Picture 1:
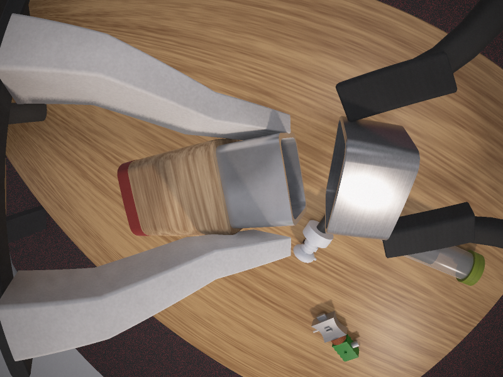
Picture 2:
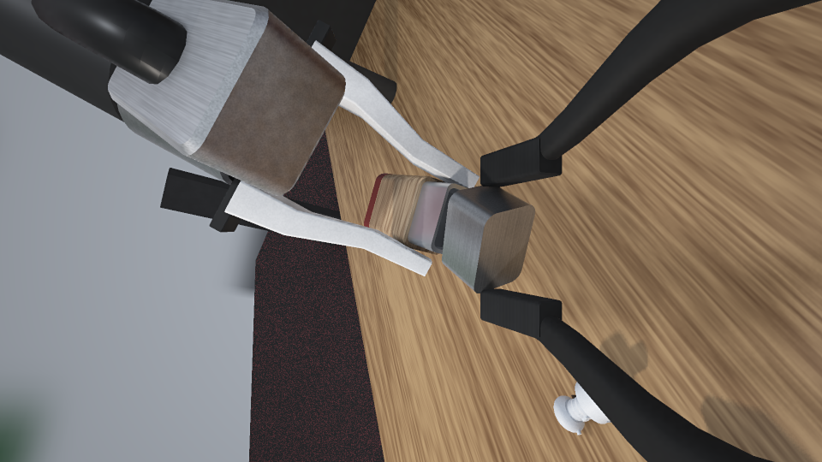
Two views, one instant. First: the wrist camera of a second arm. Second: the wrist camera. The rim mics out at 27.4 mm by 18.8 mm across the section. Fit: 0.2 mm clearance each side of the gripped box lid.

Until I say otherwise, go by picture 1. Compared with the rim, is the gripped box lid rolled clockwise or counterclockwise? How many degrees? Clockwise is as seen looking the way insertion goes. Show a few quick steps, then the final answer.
Across its leading end, its midline runs from (325, 214) to (343, 125)
Matched to the rim, that would run from (325, 225) to (340, 121)
So it's rolled about 25° counterclockwise
Answer: Counterclockwise, 25 deg
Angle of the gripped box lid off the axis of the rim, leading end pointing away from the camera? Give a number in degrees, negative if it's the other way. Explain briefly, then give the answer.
If it were straight, the gripped box lid would be seen about 82° from end-on
It's seen about 98° from end-on
Its rear end leans 98 - 82 = 16° farther from the camera, so its leading end points closer to the camera
Answer: -16
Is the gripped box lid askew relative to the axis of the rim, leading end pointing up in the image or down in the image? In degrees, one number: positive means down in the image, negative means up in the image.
-14
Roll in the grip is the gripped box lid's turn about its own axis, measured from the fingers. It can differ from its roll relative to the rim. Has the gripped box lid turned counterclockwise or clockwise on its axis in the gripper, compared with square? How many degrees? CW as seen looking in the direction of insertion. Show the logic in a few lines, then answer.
Across its leading end, its midline runs from (325, 214) to (343, 125)
Square in the fingers, that would run from (325, 221) to (341, 121)
So it's rolled about 14° counterclockwise
Answer: Counterclockwise, 14 deg
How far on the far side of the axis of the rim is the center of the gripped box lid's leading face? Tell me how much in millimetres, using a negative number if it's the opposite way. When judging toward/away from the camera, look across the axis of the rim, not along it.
-3.8
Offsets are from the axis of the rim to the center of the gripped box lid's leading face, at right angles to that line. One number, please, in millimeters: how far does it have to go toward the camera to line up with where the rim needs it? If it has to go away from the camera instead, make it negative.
-3.8 mm
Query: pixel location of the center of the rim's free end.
(294, 176)
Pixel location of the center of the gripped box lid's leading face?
(333, 174)
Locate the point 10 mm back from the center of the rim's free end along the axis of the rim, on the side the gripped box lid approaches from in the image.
(326, 172)
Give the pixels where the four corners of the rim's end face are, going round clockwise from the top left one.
(277, 133), (294, 132), (307, 209), (293, 228)
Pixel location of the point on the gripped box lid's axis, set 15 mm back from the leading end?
(383, 181)
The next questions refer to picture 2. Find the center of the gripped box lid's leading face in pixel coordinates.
(469, 225)
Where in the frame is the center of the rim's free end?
(459, 222)
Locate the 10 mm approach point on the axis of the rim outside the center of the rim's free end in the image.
(473, 225)
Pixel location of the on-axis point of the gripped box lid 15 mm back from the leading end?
(496, 245)
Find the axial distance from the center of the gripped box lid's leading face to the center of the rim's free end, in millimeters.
12.7 mm
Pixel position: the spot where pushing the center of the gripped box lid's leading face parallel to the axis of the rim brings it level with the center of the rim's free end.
(450, 221)
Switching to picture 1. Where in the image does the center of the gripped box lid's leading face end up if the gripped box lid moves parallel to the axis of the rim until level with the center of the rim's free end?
(291, 180)
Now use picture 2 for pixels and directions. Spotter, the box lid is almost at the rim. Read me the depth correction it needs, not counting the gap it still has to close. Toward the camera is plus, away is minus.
-3.9 mm
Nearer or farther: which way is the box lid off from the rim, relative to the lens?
Nearer
